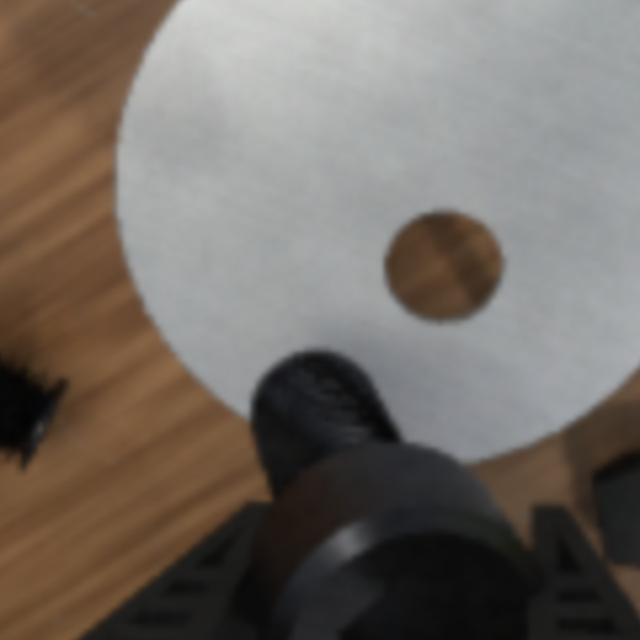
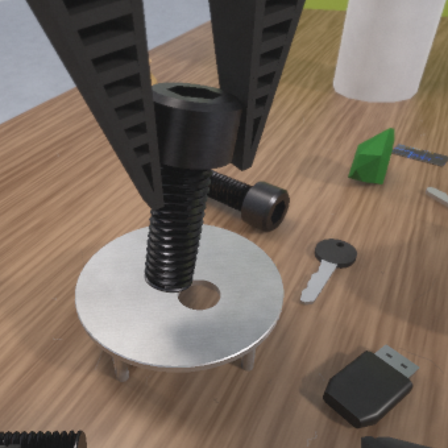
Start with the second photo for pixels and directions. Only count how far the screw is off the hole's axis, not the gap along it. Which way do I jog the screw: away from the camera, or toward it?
away
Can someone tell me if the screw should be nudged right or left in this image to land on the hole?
It should be nudged right.
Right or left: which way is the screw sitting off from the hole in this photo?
left
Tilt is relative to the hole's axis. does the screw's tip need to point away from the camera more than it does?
yes
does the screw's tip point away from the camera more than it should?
no
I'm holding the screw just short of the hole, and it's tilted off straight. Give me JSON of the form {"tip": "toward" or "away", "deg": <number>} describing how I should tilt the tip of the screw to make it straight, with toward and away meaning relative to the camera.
{"tip": "away", "deg": 8}
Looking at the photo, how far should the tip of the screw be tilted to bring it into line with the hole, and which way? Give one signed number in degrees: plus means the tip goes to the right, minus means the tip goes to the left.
9°
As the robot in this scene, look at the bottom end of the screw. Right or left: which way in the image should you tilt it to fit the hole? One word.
right
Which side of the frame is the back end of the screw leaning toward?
Right
